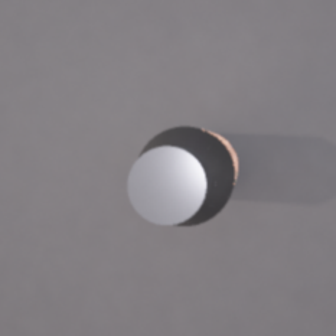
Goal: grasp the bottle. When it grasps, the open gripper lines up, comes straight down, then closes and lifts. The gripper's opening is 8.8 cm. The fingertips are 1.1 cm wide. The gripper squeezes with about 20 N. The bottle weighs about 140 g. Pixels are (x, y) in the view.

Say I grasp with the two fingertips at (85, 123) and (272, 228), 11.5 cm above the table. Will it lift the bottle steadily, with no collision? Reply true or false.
true
